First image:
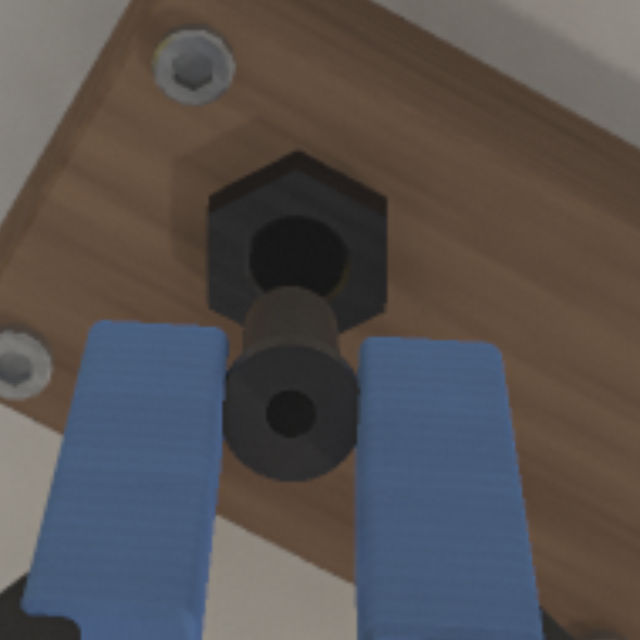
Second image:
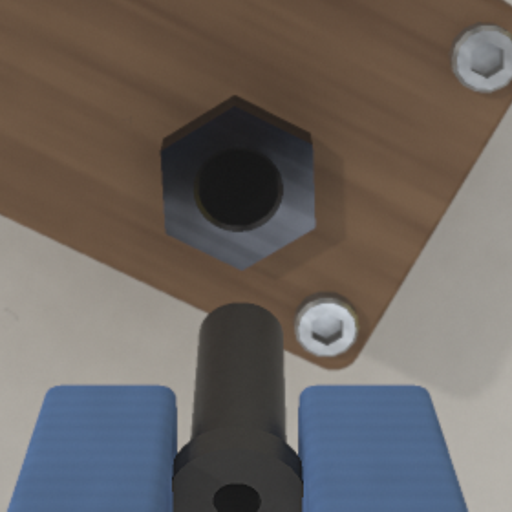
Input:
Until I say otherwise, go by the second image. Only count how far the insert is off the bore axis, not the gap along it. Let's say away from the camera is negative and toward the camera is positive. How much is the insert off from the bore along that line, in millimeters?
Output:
-5.1 mm
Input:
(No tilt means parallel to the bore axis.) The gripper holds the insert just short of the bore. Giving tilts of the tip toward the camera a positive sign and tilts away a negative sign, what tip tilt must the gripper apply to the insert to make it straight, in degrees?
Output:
-11°
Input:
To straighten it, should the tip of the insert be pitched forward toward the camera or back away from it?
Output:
The tip should be pitched back away from the camera.
